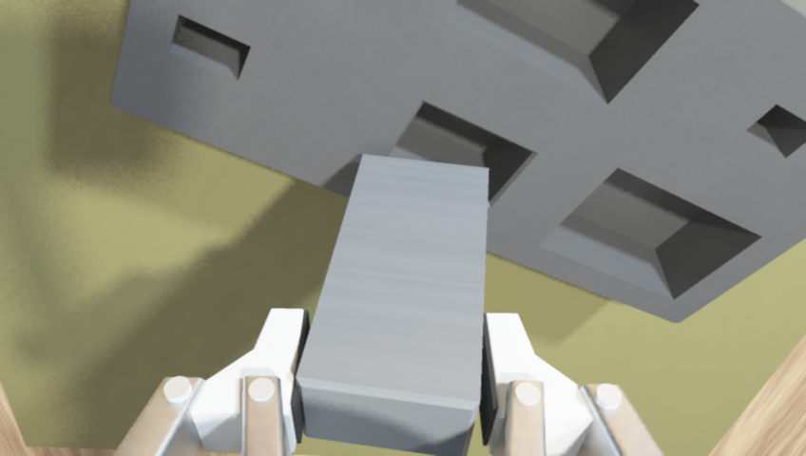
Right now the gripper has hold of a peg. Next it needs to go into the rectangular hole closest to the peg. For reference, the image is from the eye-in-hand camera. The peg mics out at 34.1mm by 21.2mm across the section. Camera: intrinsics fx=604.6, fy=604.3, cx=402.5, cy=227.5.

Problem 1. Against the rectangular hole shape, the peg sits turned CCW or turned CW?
CCW
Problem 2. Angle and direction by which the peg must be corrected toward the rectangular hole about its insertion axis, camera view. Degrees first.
25.5° clockwise
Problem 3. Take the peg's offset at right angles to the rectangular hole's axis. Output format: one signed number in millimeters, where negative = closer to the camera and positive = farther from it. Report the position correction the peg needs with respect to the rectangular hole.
-7.0
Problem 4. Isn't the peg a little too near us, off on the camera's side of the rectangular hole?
No
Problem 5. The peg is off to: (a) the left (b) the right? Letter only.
a
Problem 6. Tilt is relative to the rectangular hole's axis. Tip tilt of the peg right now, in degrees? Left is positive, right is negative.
-6.1°
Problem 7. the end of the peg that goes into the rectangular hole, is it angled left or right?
right
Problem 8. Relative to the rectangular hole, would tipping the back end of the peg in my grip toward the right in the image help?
Yes
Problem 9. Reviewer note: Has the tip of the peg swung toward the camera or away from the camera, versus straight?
The tip has swung 3.8° away from the camera.
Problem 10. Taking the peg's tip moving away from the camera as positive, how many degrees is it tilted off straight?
3.8°
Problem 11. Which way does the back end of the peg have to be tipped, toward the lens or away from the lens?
Away from the lens
